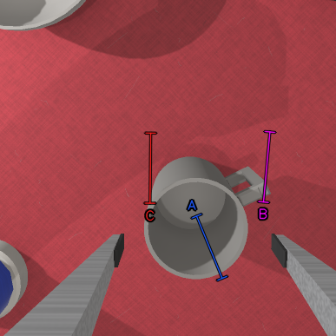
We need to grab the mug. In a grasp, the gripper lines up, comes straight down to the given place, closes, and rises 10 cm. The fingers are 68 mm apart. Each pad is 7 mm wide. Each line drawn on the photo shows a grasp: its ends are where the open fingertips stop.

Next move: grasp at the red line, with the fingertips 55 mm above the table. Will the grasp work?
No.
